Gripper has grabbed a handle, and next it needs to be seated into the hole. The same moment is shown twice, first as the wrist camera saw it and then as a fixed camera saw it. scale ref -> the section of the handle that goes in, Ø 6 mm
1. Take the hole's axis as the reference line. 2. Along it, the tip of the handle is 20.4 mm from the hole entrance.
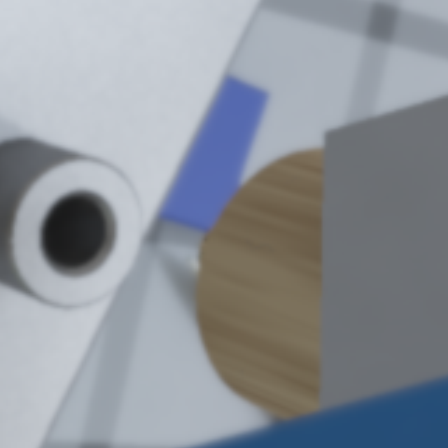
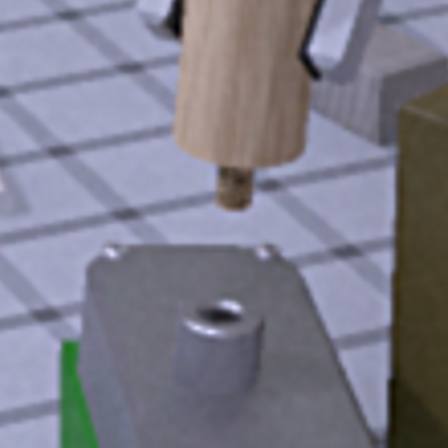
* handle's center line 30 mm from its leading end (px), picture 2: [250, 27]
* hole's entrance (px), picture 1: [78, 233]
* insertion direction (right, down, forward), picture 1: [-0.61, -0.24, 0.75]
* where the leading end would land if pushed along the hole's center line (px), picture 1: [96, 207]
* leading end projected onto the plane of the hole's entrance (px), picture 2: [221, 320]
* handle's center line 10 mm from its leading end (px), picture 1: [300, 279]
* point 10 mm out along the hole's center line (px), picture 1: [138, 256]
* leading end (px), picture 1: [226, 253]
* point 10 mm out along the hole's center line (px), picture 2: [226, 256]
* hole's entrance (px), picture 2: [221, 312]
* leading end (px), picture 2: [232, 204]

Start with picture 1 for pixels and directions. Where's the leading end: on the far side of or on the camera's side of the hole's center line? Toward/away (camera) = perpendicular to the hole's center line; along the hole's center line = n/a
far side

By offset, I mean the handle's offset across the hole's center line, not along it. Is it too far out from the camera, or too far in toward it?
Too far out from the camera, 1 mm.
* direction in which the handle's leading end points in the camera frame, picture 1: [-0.61, -0.24, 0.75]
